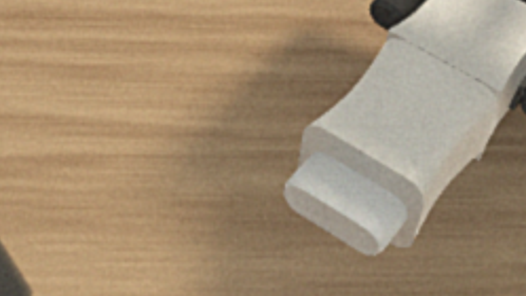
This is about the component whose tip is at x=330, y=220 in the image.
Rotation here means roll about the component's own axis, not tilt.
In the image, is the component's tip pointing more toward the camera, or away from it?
toward
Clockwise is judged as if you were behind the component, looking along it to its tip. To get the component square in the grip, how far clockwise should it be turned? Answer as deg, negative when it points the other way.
-4
